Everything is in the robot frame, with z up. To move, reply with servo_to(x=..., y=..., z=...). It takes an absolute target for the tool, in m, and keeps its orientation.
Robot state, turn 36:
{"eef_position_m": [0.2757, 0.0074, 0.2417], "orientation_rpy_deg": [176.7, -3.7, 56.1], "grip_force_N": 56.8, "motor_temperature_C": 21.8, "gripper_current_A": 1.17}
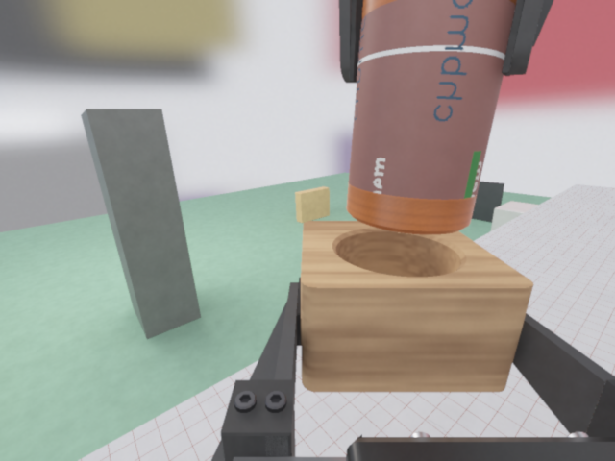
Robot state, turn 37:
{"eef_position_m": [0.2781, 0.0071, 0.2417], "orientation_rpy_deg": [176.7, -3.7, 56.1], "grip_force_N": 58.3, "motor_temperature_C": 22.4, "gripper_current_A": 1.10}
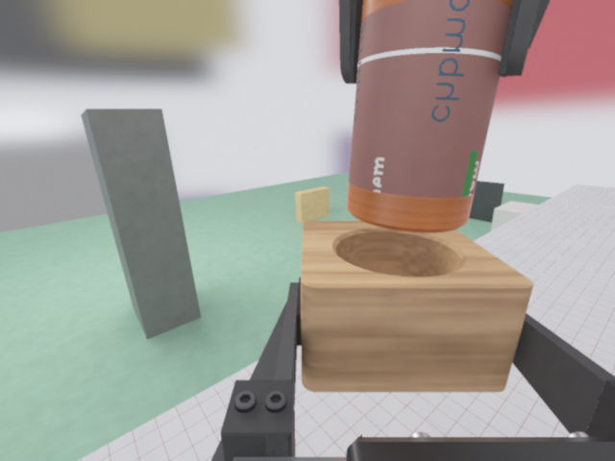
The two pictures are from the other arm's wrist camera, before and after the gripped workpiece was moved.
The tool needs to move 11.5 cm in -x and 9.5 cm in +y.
servo_to(x=0.1631, y=0.1021, z=0.2417)
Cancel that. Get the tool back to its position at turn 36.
servo_to(x=0.2757, y=0.0074, z=0.2417)
